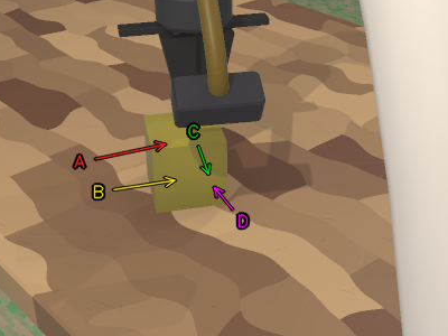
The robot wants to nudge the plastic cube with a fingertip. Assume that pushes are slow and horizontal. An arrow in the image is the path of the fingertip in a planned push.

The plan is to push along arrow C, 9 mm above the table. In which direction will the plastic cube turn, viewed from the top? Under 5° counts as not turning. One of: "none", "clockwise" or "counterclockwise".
clockwise
